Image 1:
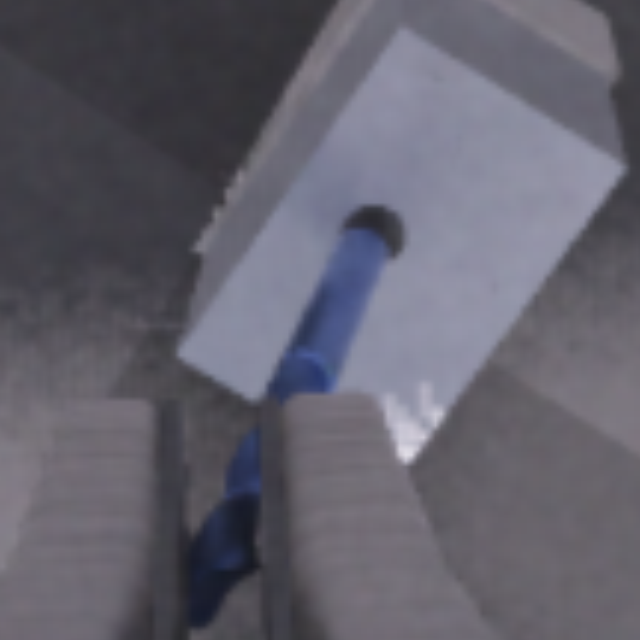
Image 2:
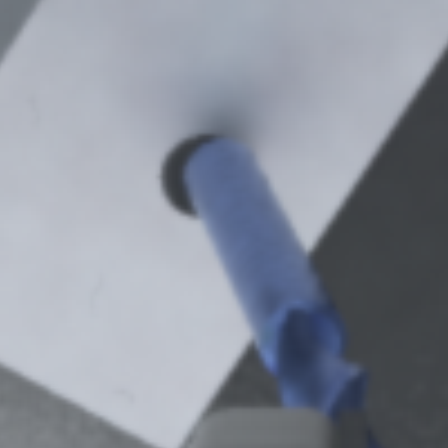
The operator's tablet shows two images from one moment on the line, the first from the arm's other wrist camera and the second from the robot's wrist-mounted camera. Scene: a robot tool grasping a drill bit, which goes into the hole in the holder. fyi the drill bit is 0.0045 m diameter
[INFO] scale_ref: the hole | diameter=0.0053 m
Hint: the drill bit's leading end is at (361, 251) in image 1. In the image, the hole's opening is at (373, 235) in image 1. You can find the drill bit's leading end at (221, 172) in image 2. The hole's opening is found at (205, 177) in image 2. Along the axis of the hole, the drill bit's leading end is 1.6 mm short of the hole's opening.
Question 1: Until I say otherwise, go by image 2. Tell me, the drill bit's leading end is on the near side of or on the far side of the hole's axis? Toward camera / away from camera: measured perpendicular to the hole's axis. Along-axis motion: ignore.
Near side
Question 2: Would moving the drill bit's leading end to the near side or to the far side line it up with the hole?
Far side
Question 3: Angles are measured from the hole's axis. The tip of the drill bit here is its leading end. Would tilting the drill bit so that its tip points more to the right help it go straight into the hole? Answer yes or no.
yes
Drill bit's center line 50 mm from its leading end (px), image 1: (229, 547)
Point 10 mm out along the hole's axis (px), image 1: (369, 281)
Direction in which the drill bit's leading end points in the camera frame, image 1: [0.21, -0.27, 0.94]
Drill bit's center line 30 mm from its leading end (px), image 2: (323, 380)
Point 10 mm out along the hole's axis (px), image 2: (212, 240)
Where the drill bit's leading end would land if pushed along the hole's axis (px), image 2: (220, 163)
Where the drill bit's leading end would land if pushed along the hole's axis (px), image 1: (362, 244)
